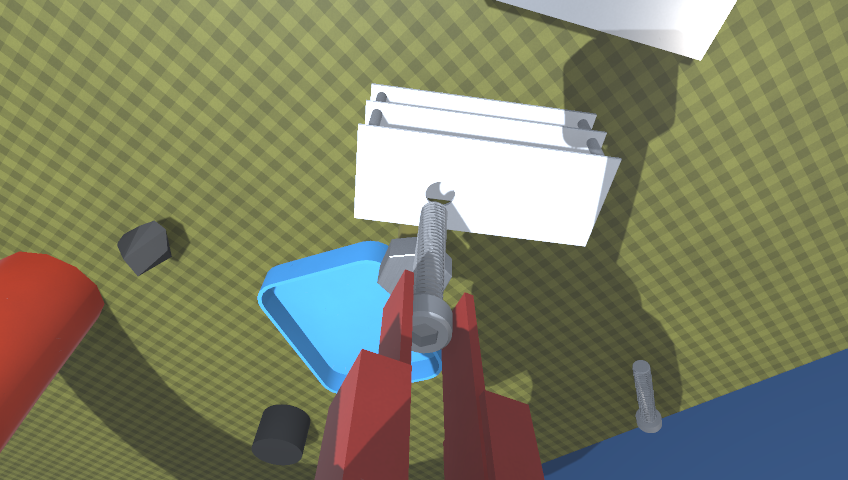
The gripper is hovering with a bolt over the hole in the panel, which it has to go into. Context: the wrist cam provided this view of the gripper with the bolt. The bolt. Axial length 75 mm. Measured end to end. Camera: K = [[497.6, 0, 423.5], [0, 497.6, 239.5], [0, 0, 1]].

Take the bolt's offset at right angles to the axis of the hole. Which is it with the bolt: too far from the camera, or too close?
Too far from the camera, 2 mm.

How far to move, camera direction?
2 mm toward the camera.

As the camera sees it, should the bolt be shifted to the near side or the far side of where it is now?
the near side

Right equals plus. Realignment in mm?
2 mm

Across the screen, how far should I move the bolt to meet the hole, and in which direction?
2 mm to the right

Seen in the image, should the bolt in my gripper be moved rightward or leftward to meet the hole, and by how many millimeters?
Rightward, 2 mm

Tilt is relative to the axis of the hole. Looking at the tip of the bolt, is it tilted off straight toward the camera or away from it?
Away

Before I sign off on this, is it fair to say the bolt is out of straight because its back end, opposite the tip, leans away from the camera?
No
